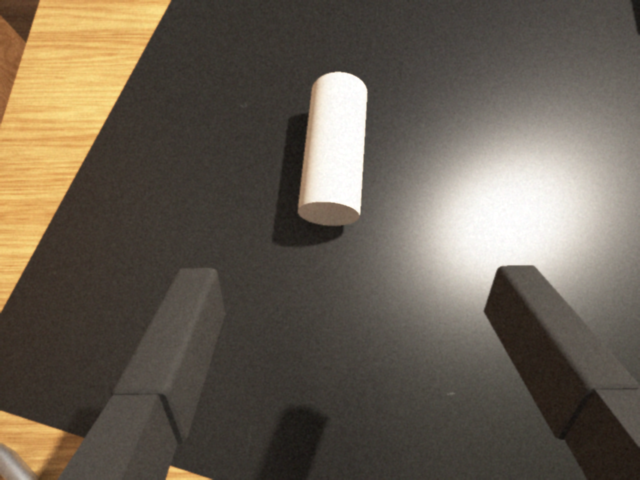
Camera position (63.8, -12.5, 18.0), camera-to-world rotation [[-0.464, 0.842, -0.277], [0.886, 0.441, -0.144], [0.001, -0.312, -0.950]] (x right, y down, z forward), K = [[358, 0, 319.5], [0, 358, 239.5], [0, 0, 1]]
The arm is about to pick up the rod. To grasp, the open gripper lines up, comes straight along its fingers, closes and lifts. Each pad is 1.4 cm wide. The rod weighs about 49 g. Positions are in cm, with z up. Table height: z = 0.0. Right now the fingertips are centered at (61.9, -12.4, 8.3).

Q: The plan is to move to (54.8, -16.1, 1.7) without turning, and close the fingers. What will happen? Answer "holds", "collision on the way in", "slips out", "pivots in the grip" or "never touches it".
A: holds

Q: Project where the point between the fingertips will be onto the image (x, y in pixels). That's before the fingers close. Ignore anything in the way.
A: (338, 160)
